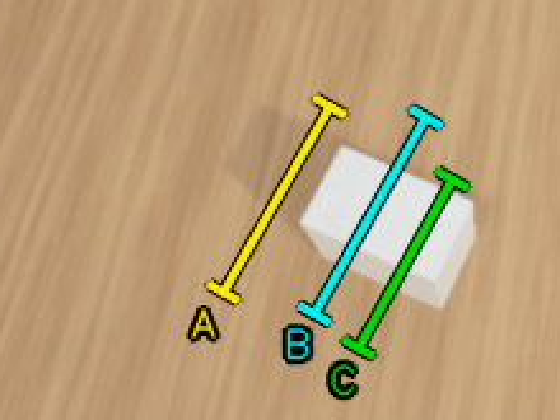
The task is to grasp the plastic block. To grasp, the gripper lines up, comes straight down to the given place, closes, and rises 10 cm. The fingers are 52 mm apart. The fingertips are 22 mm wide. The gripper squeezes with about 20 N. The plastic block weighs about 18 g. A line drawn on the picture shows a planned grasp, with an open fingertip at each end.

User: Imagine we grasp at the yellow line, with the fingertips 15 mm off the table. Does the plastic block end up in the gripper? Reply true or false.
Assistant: false
